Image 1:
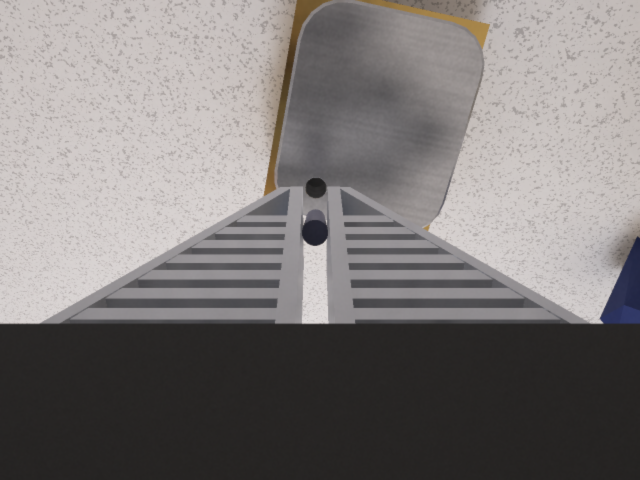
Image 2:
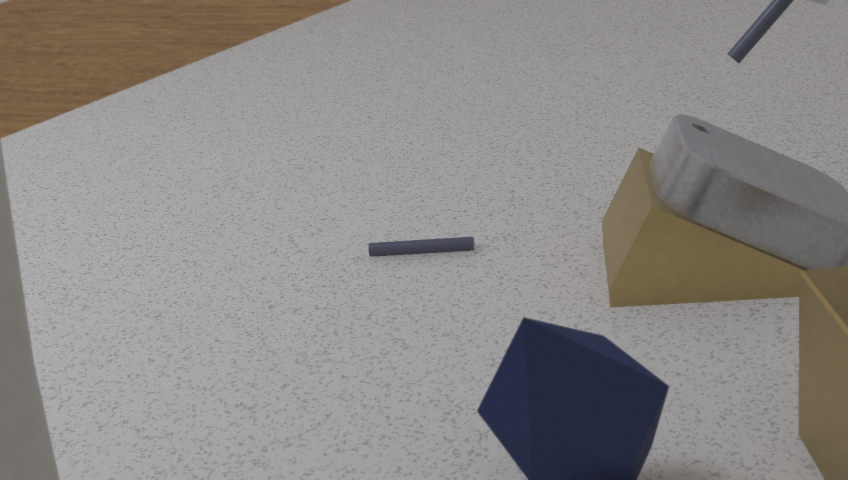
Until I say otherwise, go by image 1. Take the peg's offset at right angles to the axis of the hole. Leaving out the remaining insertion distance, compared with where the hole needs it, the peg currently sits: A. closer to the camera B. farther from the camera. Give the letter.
B
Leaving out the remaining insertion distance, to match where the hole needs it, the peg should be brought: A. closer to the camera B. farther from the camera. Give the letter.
A
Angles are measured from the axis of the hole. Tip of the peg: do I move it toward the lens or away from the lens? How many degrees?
Toward the lens, 15°
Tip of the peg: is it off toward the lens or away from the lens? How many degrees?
Away from the lens, 15°
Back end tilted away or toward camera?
toward
